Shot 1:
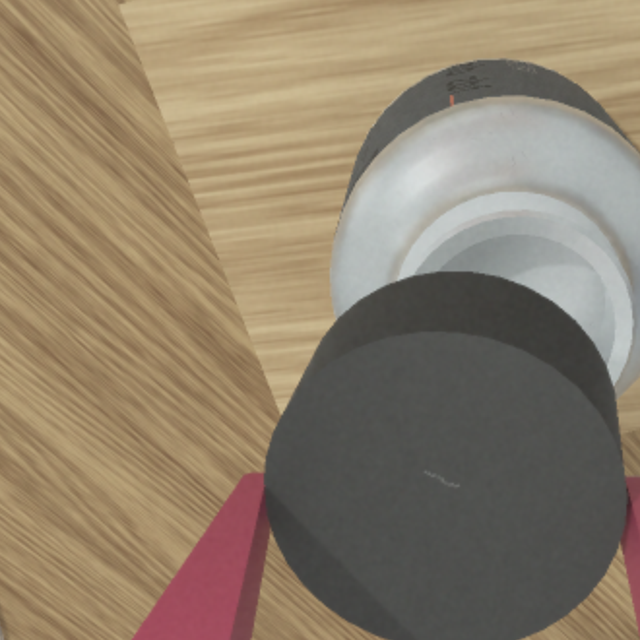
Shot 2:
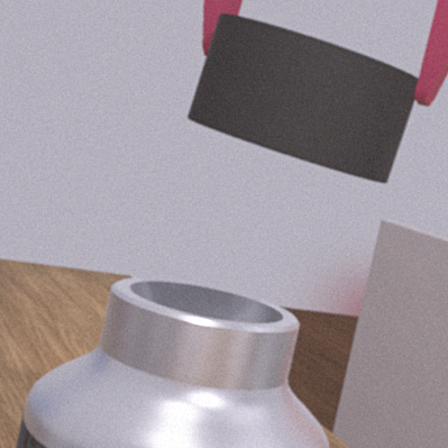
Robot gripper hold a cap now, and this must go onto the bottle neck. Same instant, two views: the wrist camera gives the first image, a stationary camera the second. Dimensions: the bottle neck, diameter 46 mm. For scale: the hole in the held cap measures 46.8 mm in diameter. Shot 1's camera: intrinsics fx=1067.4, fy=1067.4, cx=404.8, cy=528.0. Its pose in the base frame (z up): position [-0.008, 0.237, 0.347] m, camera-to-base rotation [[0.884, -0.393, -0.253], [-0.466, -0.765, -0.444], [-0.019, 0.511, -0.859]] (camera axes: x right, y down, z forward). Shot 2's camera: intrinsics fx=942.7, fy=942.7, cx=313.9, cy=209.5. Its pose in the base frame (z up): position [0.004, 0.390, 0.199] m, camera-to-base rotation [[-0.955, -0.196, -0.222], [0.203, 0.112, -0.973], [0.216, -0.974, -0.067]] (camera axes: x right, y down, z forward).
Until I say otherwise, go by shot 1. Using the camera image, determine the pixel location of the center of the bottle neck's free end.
(514, 335)
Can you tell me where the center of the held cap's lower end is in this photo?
(456, 426)
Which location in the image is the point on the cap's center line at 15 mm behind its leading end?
(448, 470)
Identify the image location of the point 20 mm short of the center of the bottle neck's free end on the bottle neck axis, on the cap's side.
(522, 376)
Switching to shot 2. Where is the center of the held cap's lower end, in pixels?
(287, 150)
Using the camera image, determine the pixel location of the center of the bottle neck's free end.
(207, 301)
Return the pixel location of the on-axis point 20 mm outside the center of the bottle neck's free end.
(224, 220)
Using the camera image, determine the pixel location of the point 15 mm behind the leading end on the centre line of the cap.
(307, 89)
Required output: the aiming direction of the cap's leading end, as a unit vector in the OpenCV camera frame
[-0.31, 0.95, 0.09]
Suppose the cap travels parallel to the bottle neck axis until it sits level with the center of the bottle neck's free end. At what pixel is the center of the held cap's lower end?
(252, 313)
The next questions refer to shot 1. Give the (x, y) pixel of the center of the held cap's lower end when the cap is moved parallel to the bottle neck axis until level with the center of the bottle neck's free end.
(451, 335)
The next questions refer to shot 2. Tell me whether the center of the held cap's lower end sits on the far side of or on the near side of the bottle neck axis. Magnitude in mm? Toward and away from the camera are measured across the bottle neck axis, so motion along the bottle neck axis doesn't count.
3.6 mm to the near side
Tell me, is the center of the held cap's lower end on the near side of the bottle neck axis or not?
Yes
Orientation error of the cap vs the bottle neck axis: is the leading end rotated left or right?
Left
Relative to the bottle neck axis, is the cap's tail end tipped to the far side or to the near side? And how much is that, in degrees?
2 degrees to the near side
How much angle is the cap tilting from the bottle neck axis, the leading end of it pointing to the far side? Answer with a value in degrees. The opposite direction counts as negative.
2
